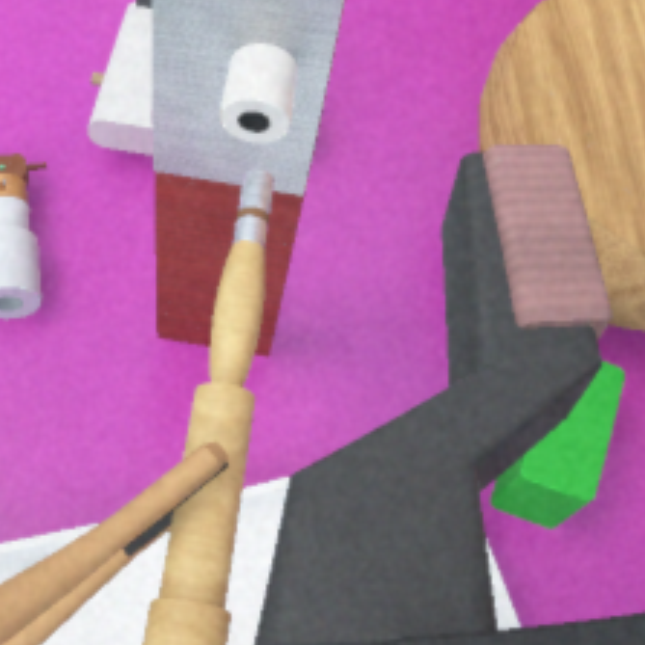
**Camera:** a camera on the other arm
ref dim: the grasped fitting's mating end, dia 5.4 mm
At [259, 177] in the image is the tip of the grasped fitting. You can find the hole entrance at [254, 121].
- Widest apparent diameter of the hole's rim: 34 px
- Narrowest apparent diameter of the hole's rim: 21 px
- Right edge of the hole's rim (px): [270, 124]
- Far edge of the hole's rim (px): [252, 132]
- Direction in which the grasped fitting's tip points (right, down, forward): [0.14, -0.78, 0.60]
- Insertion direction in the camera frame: [0.16, -0.78, 0.60]
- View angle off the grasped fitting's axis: 54 degrees
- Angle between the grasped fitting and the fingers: 41 degrees
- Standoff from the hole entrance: 10.3 mm
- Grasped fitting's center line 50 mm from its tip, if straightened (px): [211, 445]
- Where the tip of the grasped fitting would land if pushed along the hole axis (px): [267, 132]
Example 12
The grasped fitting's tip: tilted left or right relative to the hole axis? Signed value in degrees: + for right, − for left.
-1
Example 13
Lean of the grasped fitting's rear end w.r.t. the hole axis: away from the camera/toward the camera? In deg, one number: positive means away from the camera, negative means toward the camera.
0
